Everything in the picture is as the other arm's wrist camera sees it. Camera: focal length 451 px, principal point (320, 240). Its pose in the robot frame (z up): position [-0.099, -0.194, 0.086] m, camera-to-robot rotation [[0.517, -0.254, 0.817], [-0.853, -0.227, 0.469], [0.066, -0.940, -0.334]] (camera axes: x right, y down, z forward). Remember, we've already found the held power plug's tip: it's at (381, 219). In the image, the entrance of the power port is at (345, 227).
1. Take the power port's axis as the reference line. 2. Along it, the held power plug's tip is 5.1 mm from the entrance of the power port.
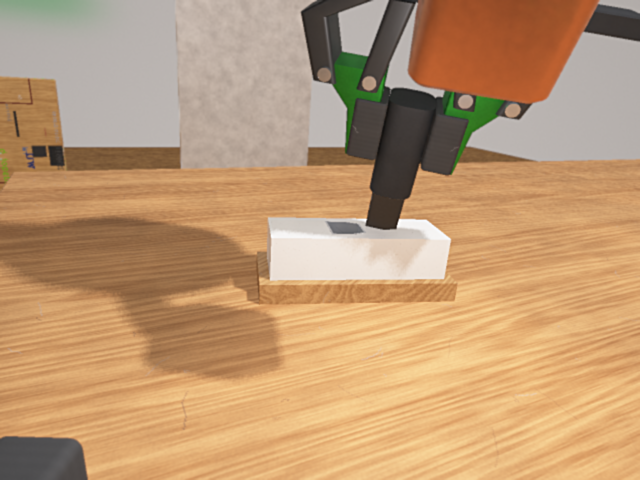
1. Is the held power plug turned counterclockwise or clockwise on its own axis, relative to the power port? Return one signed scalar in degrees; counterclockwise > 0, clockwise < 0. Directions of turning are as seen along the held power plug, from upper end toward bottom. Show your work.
Across its bottom, its midline runs from (366, 216) to (396, 222)
Matched to the power port, that would run from (367, 219) to (396, 219)
So it's rolled about 18° clockwise
Final answer: -18
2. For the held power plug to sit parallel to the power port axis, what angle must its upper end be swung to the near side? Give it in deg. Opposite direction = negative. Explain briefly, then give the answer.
If it were straight, the held power plug would be seen about 74° from end-on
It's seen about 57° from end-on
Its upper end leans 74 - 57 = 17° to the near side, so its bottom points to the far side
Final answer: -17
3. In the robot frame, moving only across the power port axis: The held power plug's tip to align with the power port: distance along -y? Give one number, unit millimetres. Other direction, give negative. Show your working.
Move right ≈ -15.1 mm, along [0.41, -0.91, 0.00]
Move to the far side ≈ -0.7 mm, along [0.91, 0.41, 0.00]
y: -15.1 × -0.91 + -0.7 × 0.41 = 13.5 mm
Final answer: -13.5
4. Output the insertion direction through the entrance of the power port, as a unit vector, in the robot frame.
[0.00, 0.00, -1.00]
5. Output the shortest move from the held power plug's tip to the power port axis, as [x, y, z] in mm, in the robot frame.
[-6.8, 13.5, 0.0]
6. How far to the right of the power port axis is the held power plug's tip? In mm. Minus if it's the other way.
15.1
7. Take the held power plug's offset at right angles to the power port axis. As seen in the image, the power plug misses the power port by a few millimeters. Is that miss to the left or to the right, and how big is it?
To the right, 15.1 mm
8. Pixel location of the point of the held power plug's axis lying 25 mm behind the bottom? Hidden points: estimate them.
(395, 167)
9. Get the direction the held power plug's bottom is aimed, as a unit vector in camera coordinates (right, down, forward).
[-0.13, 0.79, 0.60]
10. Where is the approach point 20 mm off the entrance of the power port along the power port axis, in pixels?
(349, 182)
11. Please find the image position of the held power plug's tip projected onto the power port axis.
(346, 216)
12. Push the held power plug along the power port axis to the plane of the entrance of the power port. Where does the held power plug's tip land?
(380, 230)
